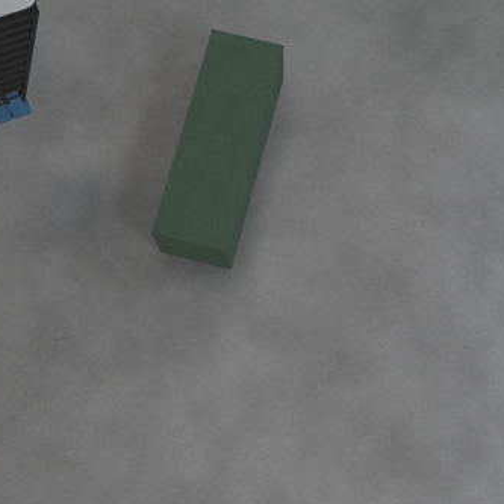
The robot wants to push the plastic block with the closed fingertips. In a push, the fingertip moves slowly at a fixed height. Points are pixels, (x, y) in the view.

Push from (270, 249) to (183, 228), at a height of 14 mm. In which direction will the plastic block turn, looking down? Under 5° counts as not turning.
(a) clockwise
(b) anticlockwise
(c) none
a
